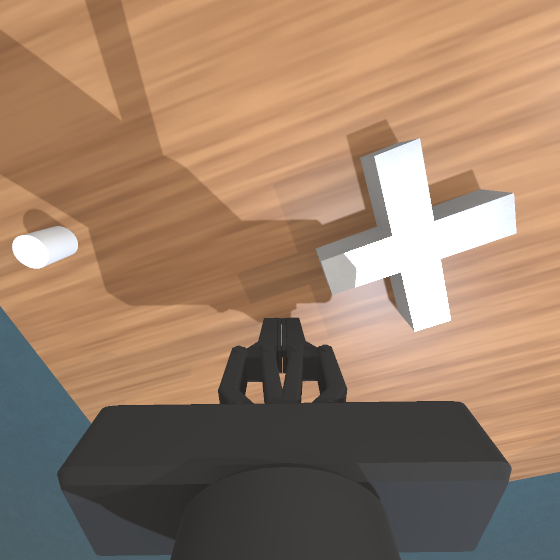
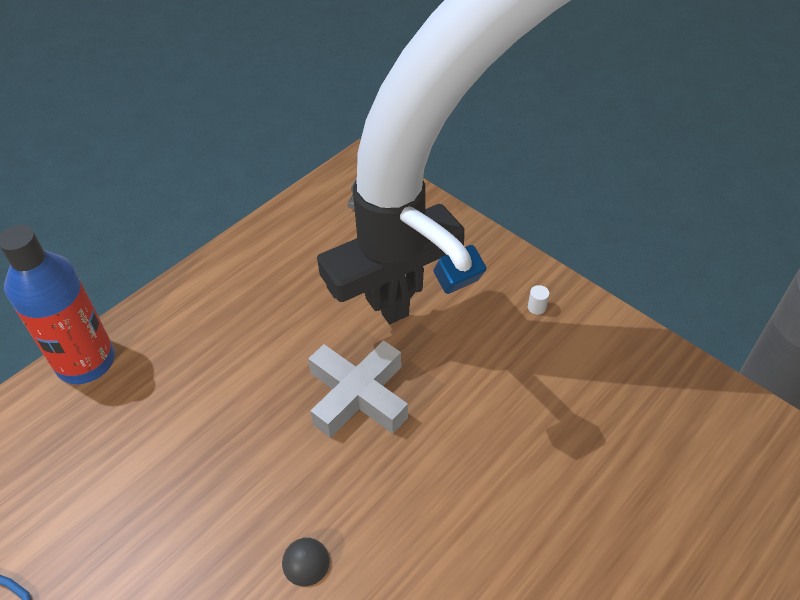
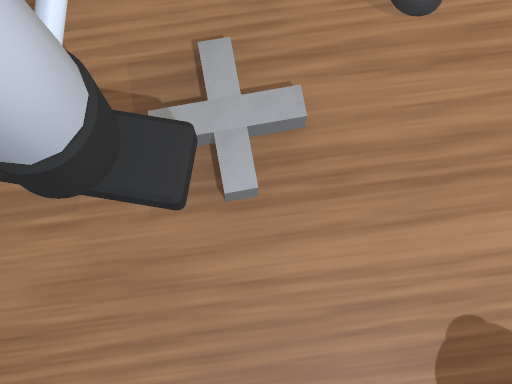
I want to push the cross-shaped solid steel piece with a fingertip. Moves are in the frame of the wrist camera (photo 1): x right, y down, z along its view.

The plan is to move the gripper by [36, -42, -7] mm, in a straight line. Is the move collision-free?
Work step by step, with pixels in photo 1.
Path of the gripper's tip: [281, 328] to [340, 263]
Height above the table: 14 mm to 5 mm
After 28 mm, a finger hits the cross-shaped solid steel piece at [332, 294].
Answer: No
